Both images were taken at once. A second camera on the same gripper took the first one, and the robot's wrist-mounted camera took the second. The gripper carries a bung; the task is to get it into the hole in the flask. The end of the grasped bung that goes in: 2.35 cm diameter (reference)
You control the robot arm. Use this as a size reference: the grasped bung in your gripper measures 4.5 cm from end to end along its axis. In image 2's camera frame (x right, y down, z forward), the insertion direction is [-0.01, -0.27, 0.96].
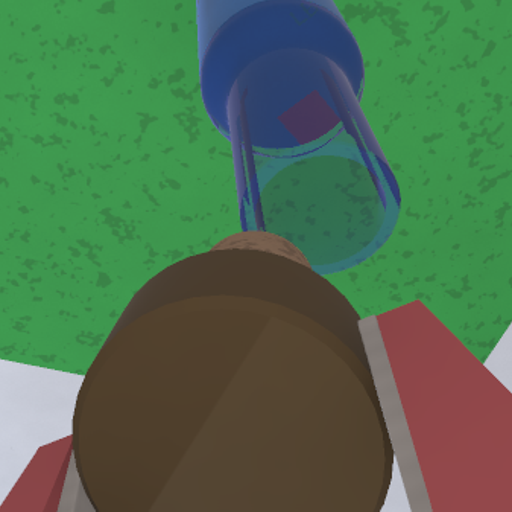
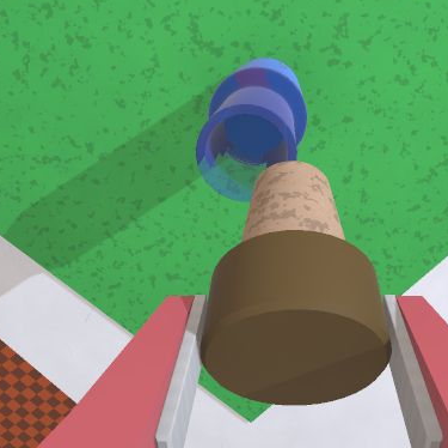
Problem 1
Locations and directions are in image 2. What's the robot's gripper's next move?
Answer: Tilt the bung's tail end 2 deg left and 20 deg closer to the camera, pivoting on its tip. Move the bung 13 mm left and 3 mm closer to the camera. Then guide it straight in.
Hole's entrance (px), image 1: [320, 212]
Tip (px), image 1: [255, 288]
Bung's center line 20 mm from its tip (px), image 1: [246, 344]
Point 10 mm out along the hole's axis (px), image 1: [330, 245]
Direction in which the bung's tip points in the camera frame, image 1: [0.11, -0.18, 0.98]
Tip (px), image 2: [291, 191]
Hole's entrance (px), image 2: [246, 155]
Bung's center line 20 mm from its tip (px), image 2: [293, 252]
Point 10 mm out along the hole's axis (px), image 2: [243, 164]
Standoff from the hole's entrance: 19 mm
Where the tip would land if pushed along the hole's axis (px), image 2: [290, 169]
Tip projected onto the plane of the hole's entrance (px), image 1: [246, 221]
